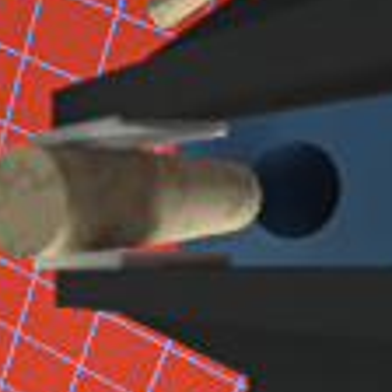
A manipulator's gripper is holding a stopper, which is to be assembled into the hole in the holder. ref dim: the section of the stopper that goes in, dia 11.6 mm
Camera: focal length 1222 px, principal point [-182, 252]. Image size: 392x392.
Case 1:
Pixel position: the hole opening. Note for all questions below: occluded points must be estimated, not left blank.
[292, 190]
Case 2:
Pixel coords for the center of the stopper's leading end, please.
[229, 196]
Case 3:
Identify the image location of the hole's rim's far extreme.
[246, 187]
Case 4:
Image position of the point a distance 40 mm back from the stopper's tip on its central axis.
[20, 201]
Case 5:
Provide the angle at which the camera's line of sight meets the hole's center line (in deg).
27.9°
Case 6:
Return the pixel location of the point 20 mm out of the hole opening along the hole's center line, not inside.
[203, 185]
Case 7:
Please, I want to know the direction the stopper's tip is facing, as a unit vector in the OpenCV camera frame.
[0.77, -0.04, 0.63]
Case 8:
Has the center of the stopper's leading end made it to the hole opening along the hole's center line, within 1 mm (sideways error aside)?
Yes
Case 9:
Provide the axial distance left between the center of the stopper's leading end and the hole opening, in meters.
0.0004 m
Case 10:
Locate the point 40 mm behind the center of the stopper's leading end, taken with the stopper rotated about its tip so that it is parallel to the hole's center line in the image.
[28, 187]
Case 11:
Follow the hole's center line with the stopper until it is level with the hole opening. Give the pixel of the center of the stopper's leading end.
[230, 196]
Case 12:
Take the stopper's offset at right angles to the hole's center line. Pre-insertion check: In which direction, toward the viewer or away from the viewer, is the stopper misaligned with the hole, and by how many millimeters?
Away from the viewer, 8.3 mm
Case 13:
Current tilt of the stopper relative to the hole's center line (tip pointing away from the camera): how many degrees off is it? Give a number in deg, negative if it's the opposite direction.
-1.5
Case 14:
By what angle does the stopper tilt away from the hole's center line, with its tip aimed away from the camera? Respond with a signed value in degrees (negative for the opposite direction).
-1.5
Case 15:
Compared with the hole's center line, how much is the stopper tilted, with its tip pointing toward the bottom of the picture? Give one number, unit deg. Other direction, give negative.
-2.2
